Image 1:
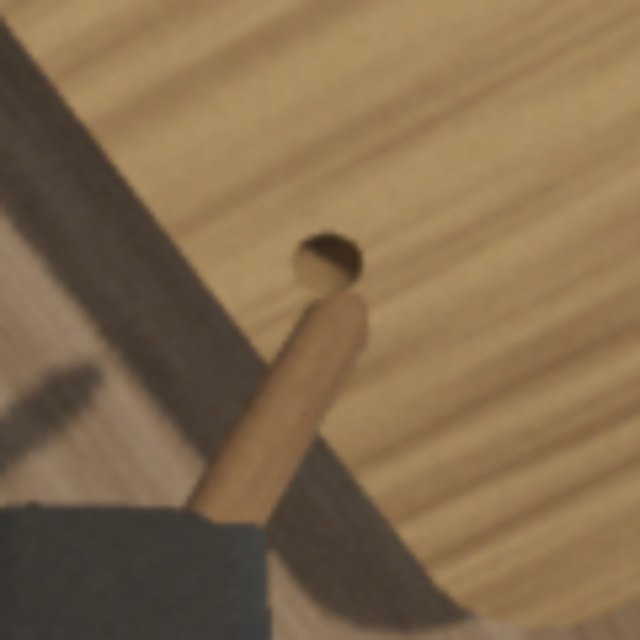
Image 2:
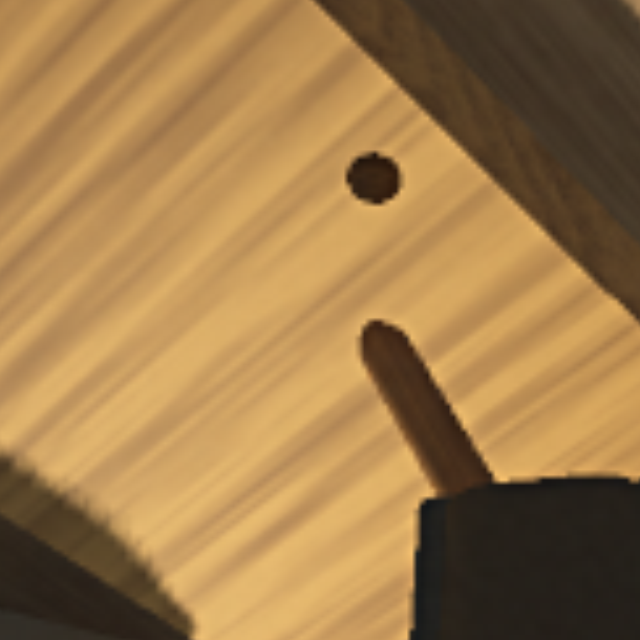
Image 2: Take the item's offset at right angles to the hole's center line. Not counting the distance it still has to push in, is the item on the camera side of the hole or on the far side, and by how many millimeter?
On the far side, 6.1 mm.
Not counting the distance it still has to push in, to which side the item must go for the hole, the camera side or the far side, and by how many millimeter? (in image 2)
To the camera side, 6.1 mm.
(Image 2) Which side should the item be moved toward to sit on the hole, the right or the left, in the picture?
left
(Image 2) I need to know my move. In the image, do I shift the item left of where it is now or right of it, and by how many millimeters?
Left of it, 1.2 mm
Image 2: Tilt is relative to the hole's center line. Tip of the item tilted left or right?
Left
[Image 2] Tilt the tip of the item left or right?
Right
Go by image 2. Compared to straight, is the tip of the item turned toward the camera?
No
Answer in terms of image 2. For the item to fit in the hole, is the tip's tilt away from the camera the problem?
Yes
